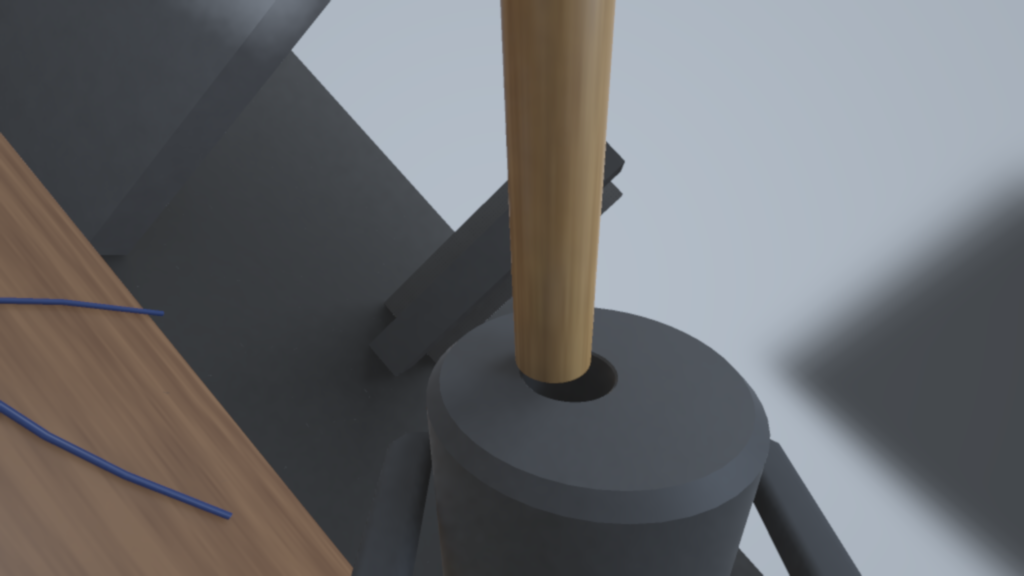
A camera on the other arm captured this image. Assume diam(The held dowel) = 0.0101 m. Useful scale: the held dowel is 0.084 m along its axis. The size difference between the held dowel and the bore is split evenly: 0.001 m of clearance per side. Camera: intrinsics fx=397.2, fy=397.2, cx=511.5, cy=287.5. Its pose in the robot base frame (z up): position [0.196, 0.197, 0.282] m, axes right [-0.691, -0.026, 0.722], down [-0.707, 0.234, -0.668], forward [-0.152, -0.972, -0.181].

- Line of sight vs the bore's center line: 56.5°

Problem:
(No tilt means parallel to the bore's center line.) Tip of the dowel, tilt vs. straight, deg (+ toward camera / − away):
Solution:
-6.6°

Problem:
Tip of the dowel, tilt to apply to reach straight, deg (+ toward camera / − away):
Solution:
6.6°
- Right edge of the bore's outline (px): (615, 374)
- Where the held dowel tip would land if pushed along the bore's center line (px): (552, 361)

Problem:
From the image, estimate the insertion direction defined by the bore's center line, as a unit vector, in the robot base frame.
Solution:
[-0.71, -0.15, -0.69]
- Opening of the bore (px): (568, 371)
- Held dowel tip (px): (552, 357)
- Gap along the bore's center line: 0.7 mm

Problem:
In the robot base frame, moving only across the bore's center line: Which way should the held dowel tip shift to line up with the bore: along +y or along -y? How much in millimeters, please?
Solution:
+y, 2.2 mm

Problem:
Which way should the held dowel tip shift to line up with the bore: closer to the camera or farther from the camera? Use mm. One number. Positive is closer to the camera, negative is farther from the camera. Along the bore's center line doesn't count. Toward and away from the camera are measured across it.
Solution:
2.0
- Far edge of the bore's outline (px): (568, 347)
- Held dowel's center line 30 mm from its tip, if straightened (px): (563, 114)

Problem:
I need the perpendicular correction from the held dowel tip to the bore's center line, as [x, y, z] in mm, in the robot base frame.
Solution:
[-1.5, 2.2, 1.1]
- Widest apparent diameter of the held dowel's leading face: 75 px
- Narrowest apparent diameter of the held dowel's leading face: 47 px

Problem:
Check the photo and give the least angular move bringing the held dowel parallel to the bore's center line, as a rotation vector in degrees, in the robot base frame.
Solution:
[5, -2, -4]

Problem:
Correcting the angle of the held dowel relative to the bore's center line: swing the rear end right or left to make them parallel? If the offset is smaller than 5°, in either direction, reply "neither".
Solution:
neither
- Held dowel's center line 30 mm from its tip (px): (555, 116)
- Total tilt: 6.7°
